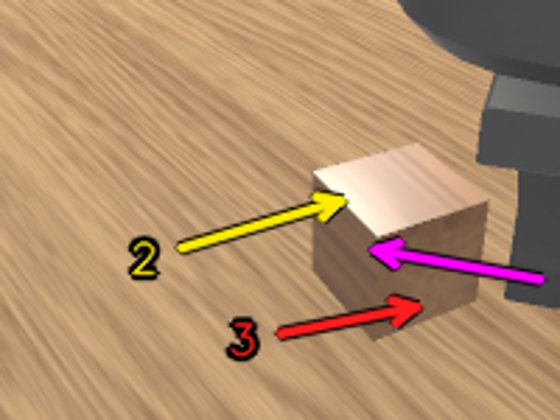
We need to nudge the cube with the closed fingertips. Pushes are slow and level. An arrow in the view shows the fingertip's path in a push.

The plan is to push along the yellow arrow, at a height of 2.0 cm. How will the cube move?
It slides, and turns clockwise by about 30° (seen from above).

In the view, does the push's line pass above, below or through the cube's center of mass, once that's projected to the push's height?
Above it

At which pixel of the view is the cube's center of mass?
[396, 237]

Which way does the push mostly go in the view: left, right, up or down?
right
